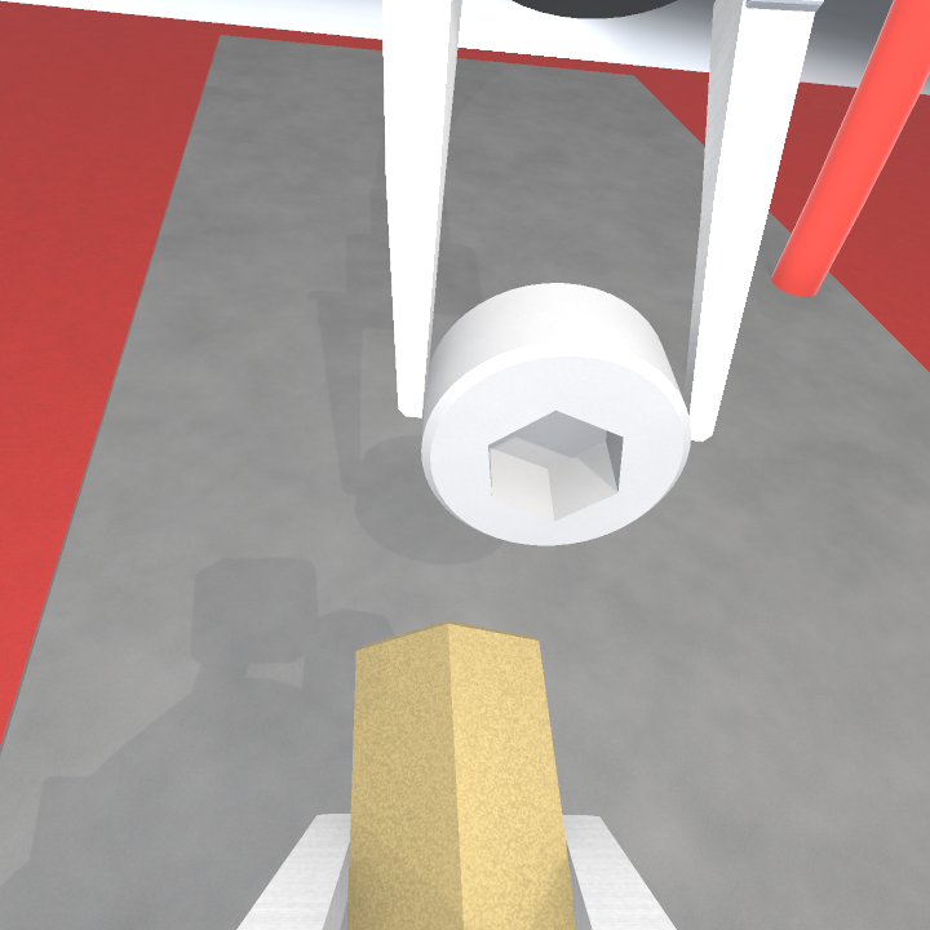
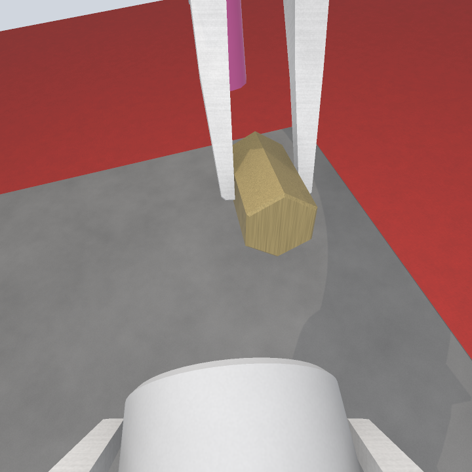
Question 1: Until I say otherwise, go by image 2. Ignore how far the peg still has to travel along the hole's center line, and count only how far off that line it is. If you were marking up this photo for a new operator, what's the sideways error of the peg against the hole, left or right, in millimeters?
Right, 28.1 mm

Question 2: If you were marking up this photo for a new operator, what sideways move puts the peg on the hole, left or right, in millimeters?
Left, 28.1 mm

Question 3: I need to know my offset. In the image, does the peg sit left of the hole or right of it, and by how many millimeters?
Right of it, 28.1 mm

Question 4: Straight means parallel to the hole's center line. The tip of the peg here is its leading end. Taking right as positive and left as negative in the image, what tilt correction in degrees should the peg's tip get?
-5°

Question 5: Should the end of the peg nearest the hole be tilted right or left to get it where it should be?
left

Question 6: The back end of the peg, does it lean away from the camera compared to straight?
Yes

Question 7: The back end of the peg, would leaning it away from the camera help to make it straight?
No

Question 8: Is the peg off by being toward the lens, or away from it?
Toward the lens, 7.1 mm.
